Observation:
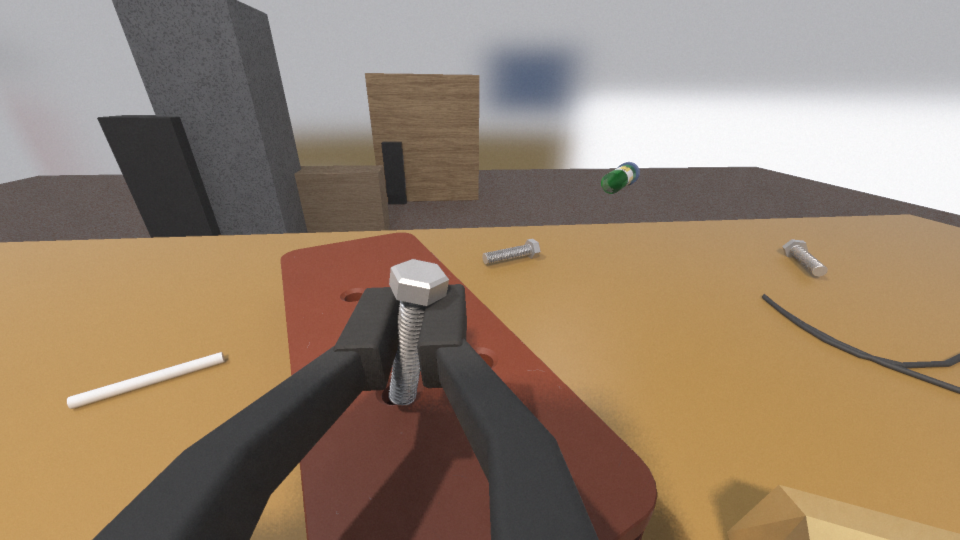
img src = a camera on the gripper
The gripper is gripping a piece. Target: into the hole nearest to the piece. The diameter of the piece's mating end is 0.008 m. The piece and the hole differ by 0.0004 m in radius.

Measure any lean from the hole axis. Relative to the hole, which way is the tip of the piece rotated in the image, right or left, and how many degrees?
Left, 10.7 degrees
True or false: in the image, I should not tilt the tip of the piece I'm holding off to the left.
True
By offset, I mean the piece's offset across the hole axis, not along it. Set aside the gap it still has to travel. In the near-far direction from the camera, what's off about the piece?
It's too near the camera.
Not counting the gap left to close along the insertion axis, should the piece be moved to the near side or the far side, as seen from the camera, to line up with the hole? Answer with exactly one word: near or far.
far
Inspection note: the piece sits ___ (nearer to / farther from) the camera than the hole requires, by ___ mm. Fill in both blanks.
Nearer to, 5 mm
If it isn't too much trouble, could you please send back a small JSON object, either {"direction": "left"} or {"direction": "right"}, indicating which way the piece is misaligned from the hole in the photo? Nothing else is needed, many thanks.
{"direction": "right"}
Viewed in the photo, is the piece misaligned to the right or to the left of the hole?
Right
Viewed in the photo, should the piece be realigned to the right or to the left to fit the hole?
Left
